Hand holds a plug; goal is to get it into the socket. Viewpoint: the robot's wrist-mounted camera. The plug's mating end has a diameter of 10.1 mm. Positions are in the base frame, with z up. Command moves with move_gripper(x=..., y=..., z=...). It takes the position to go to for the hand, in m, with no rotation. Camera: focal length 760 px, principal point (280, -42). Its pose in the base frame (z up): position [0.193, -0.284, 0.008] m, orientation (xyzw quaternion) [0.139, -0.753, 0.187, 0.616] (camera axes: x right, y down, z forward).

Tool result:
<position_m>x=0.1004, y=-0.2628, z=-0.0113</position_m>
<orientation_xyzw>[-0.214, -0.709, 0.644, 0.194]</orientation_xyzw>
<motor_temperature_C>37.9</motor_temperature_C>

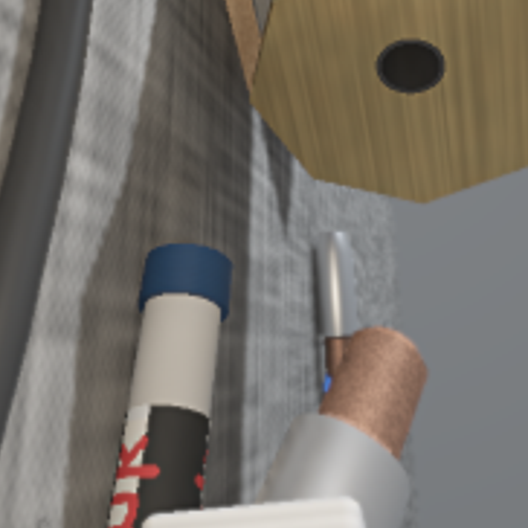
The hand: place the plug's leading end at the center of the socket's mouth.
move_gripper(x=0.0705, y=-0.3086, z=-0.0062)
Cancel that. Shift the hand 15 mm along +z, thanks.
move_gripper(x=0.1004, y=-0.2628, z=0.0037)
